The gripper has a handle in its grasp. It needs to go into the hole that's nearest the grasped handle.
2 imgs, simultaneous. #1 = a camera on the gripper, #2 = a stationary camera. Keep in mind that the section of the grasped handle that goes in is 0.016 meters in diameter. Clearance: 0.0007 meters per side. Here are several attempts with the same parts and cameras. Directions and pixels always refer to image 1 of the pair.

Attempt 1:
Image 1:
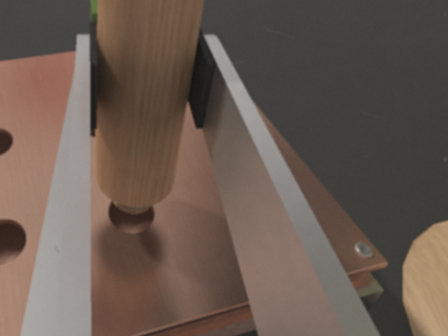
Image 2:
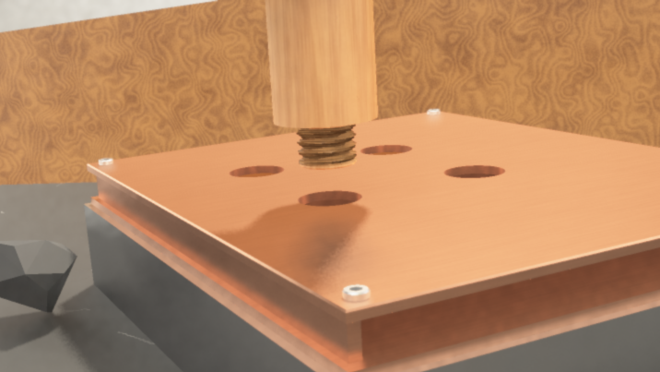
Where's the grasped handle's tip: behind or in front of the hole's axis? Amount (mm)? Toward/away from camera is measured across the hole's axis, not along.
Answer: 0 mm
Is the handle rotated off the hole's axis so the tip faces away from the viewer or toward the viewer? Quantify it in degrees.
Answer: 0.0°
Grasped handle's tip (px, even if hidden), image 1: (132, 195)

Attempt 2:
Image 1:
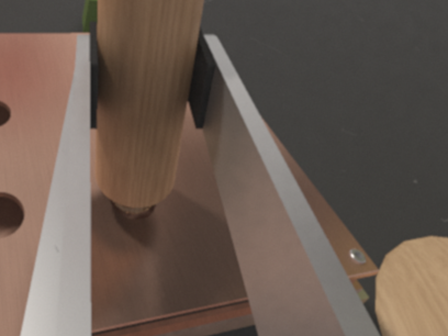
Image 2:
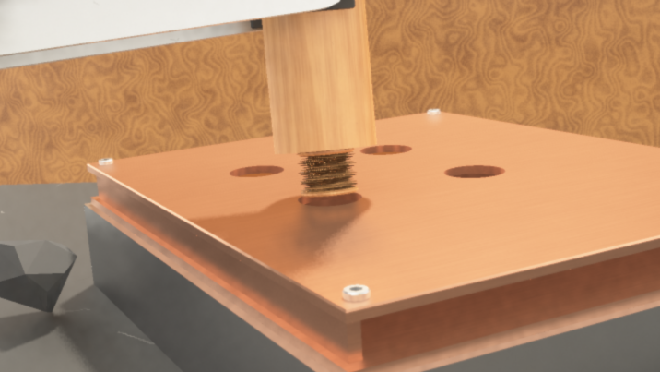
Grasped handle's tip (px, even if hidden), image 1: (132, 195)

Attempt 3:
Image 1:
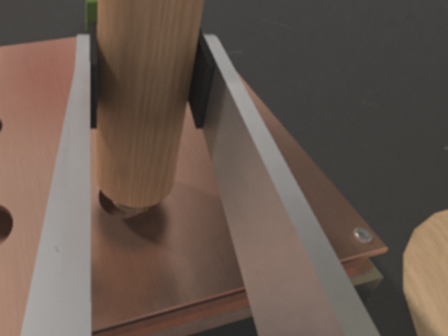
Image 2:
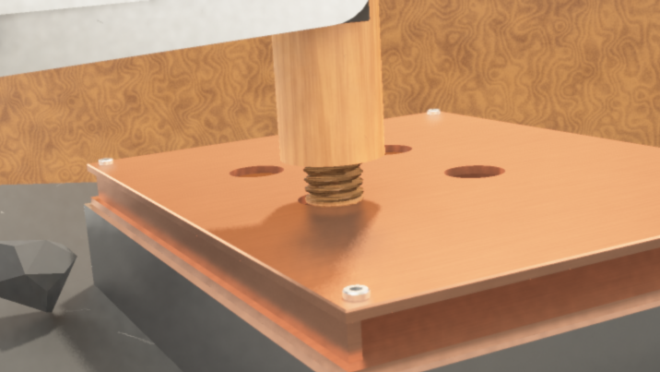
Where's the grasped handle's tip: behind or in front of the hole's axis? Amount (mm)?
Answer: Behind, 1 mm
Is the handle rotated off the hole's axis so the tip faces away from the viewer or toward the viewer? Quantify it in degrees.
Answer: 0.0°
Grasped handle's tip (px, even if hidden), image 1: (132, 195)

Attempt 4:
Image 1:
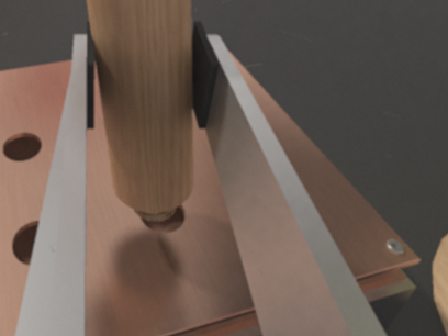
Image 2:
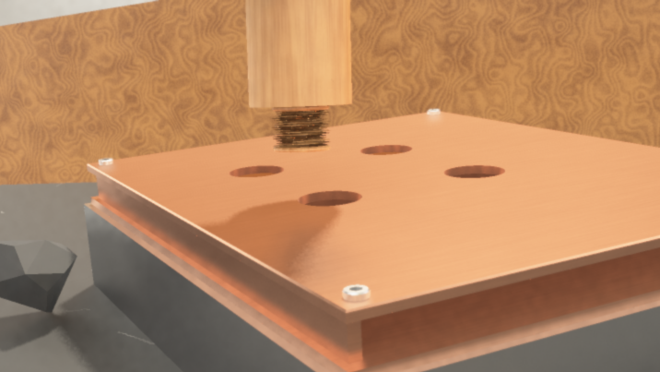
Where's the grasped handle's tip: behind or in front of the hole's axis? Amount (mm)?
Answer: In front, 7 mm
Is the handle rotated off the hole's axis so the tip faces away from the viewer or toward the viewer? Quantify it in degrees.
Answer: Toward, 2.1°
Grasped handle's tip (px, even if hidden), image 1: (154, 203)

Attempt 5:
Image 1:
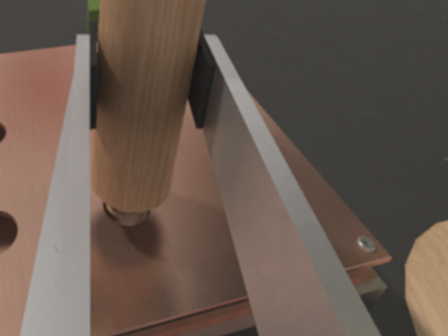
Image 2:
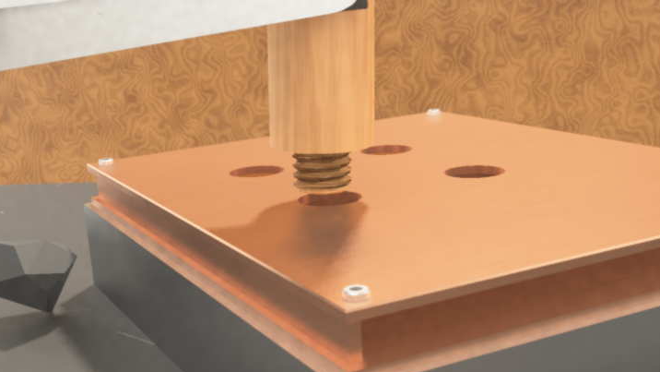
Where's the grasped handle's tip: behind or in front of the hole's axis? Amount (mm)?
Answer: In front, 2 mm
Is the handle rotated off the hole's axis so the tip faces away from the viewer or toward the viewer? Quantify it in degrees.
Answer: Toward, 2.6°
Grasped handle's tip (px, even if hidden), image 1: (127, 202)
